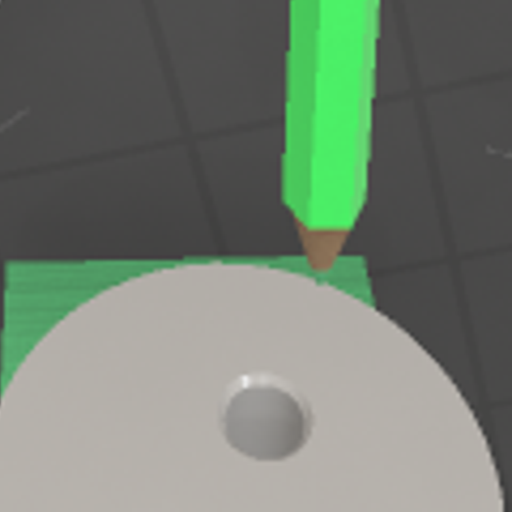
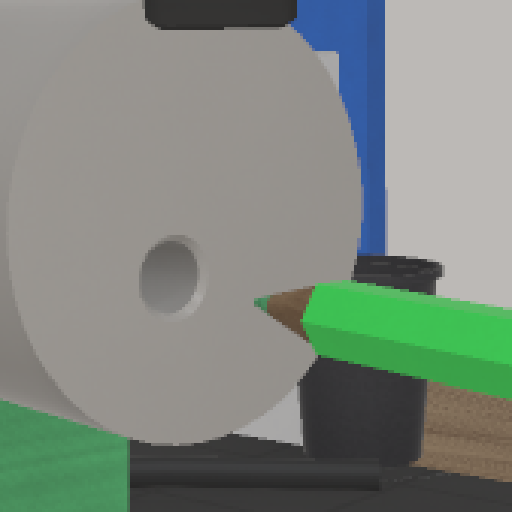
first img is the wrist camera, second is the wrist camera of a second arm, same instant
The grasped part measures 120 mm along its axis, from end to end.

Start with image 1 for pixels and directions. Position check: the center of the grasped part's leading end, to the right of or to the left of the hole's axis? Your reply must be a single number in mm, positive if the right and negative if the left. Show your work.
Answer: Leading end at (319, 281), hole at (264, 415)
Gap along the axis ≈ 21.0 mm
Pushed straight in, it lands at (311, 416)
Its miss has a component of 46.6 px to the right
Scale that way ≈ 8.95 px/mm
Offset = 46.6 / 8.95 = 5.2 mm
Answer: 5.2
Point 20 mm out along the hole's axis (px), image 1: (270, 288)
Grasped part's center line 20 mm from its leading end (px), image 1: (327, 138)
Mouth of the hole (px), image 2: (174, 278)
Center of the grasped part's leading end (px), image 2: (257, 302)
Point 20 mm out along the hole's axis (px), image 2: (285, 298)
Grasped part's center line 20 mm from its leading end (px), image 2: (388, 329)
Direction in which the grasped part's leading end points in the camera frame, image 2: [-0.58, -0.04, 0.81]
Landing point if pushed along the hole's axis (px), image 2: (140, 280)
